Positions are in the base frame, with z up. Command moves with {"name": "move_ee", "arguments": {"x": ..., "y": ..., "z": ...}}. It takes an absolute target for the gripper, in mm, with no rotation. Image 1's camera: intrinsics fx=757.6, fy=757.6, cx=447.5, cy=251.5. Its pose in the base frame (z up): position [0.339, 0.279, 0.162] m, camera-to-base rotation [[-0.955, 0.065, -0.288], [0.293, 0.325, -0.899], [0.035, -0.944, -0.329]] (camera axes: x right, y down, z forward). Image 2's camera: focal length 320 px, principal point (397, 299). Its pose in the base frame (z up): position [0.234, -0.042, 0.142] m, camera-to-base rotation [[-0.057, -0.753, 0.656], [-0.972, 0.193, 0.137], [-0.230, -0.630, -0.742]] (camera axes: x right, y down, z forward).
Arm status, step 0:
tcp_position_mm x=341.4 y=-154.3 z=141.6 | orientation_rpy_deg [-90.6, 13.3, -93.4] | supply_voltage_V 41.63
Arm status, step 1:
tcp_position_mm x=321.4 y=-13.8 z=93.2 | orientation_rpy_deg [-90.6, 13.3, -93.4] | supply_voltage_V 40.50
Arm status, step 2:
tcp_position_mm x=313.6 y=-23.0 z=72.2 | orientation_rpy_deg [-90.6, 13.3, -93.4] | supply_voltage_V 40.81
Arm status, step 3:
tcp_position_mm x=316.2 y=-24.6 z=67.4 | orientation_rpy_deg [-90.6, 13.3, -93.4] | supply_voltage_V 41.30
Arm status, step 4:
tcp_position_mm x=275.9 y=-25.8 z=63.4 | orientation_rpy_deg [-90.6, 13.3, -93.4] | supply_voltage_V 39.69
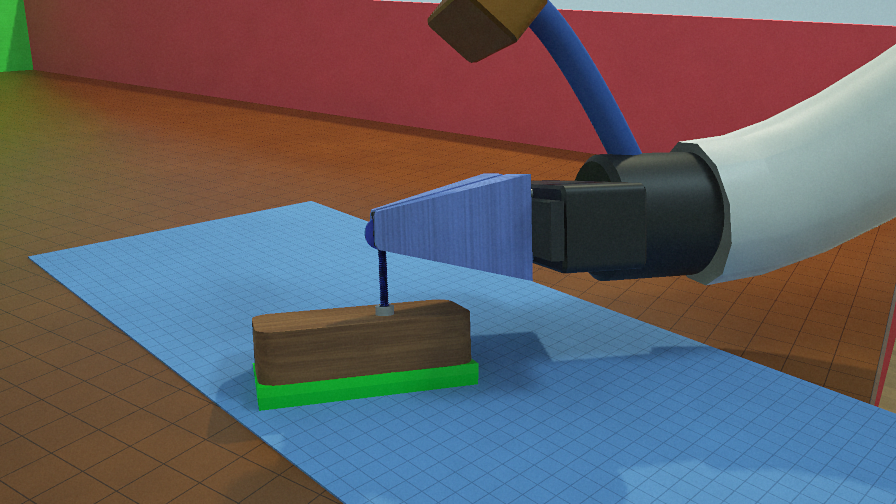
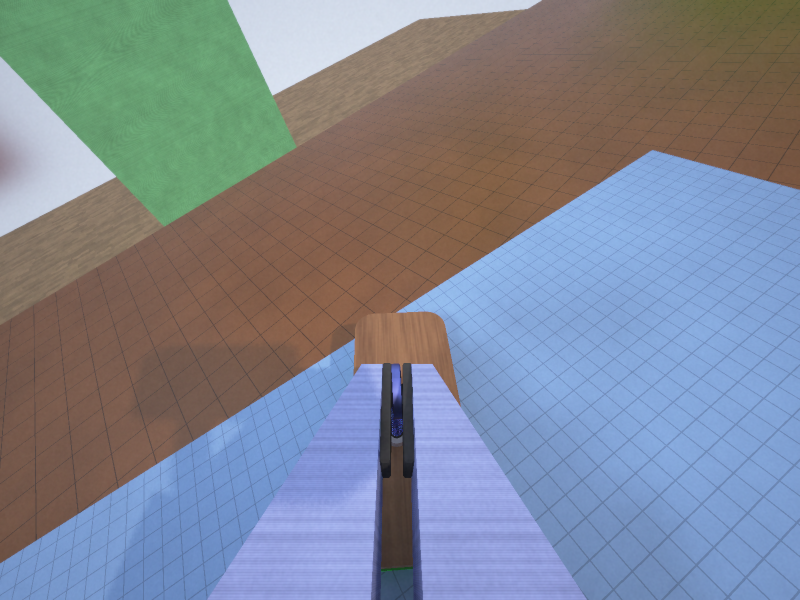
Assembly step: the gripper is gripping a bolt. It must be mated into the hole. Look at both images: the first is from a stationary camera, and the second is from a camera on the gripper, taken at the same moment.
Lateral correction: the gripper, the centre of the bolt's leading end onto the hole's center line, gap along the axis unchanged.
{"name": "move_ee", "arguments": {"x": 275.8, "y": -25.8, "z": 63.4}}
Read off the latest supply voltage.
39.69 V
